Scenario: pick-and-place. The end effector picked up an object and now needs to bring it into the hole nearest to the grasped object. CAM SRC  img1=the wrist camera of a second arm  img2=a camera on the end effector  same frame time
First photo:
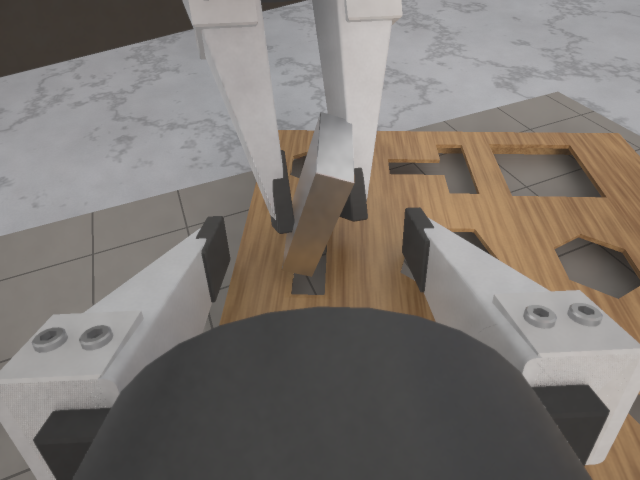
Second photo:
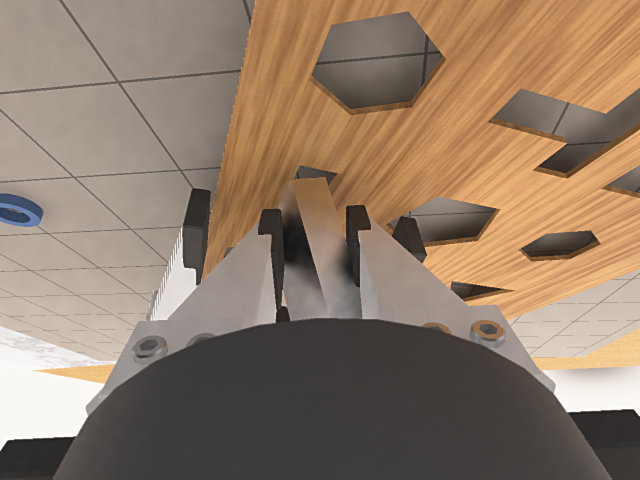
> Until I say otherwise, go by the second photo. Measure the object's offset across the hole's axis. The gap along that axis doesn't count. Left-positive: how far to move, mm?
-2.9 mm
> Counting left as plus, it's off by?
2.9 mm
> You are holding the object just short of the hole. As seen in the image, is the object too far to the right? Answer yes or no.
No
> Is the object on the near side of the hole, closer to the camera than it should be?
Yes
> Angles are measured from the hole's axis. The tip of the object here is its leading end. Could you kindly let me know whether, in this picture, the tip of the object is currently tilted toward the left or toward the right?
The tip is tilted toward the left.
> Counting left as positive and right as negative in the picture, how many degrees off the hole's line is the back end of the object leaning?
-17°
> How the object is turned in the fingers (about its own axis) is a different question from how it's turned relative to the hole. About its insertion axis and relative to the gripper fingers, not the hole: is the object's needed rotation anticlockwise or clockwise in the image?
anticlockwise
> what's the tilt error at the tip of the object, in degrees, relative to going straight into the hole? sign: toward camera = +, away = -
+4°
